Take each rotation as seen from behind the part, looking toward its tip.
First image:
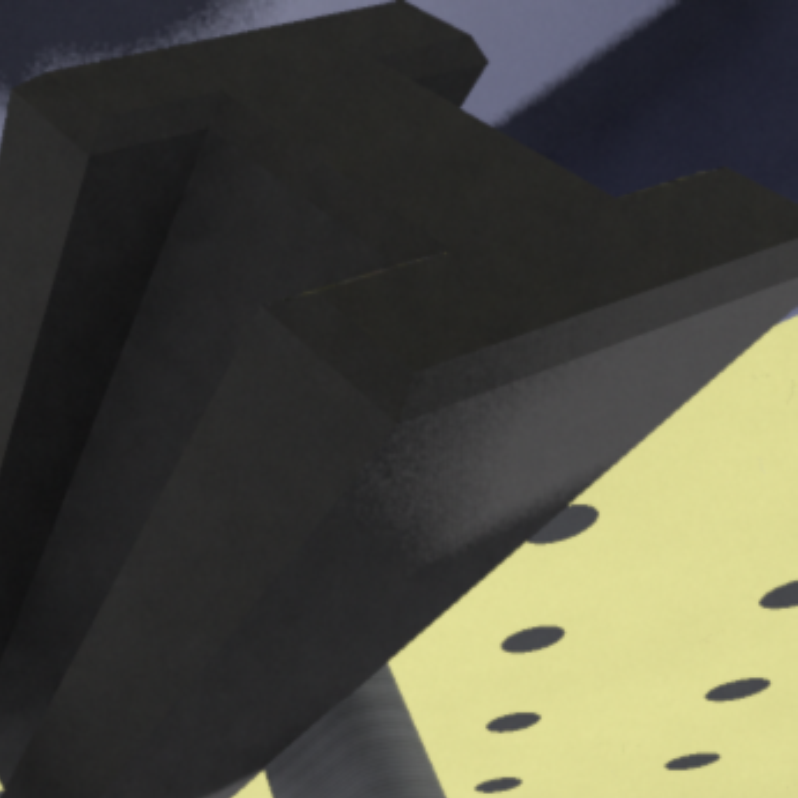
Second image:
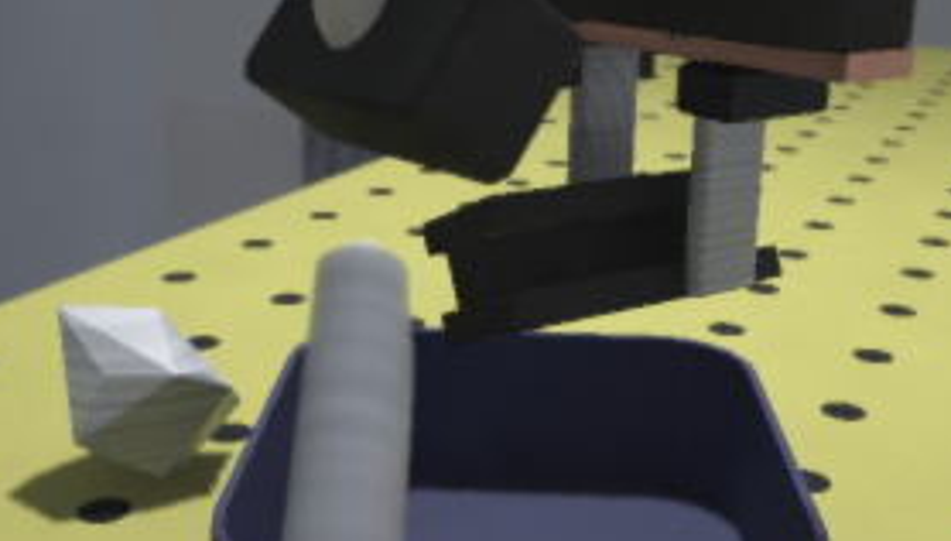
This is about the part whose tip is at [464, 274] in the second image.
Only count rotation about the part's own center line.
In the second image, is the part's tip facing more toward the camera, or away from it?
Toward
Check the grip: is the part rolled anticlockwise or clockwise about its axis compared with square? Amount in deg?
25° clockwise
